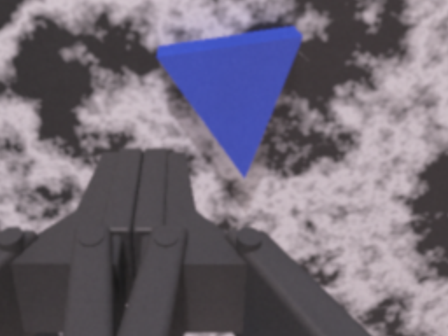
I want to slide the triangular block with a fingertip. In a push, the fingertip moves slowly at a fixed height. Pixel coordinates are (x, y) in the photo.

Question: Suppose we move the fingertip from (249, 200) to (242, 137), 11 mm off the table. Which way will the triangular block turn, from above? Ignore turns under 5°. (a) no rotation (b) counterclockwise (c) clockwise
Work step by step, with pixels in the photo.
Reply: In the photo, it goes mostly up.
The center of mass is at (232, 87).
The push's line passes through the center of mass.
Pushing up, through the center of mass, slides it with almost no turn.
Answer: a
